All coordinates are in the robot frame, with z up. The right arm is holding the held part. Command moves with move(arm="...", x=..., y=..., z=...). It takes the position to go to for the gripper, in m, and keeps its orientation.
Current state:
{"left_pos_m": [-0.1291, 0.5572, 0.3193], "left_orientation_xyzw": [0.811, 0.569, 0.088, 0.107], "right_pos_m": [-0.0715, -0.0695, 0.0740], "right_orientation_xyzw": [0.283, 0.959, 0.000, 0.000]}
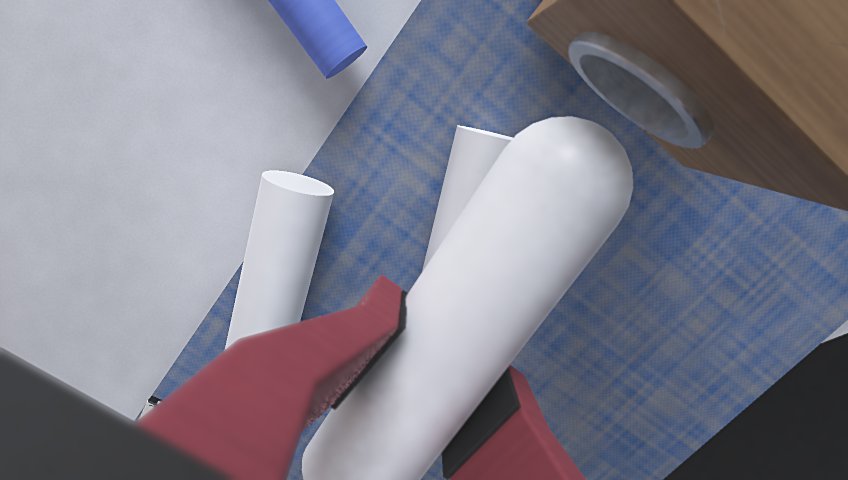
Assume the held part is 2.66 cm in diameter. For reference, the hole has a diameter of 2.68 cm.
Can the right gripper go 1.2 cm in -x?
move(arm="right", x=-0.0835, y=-0.0695, z=0.0740)
